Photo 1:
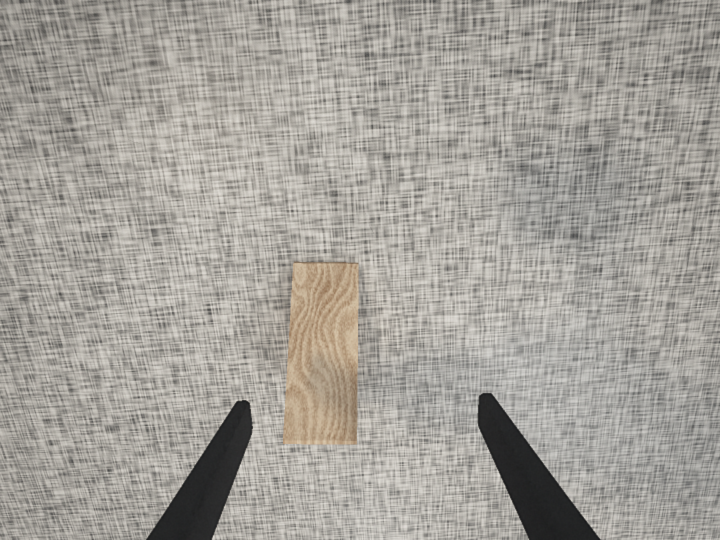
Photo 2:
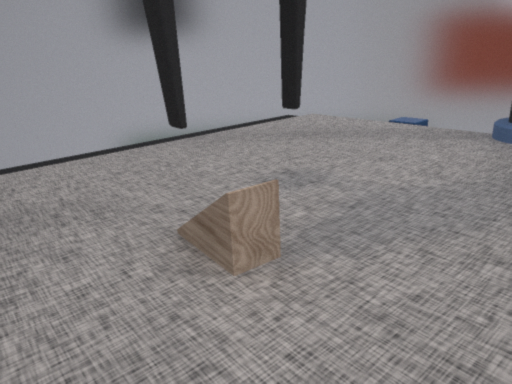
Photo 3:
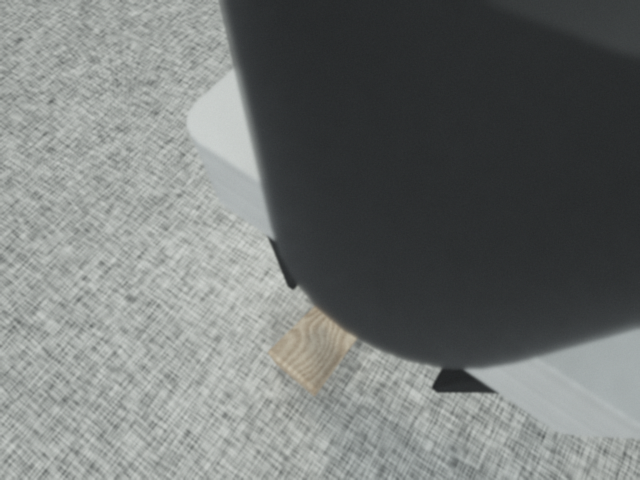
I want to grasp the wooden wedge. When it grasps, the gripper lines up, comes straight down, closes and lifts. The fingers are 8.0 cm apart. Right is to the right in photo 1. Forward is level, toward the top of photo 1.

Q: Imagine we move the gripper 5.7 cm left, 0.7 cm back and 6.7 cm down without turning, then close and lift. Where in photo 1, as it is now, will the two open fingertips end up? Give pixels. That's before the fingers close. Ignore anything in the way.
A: (174, 347) and (328, 343)

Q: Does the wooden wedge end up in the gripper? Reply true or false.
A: false
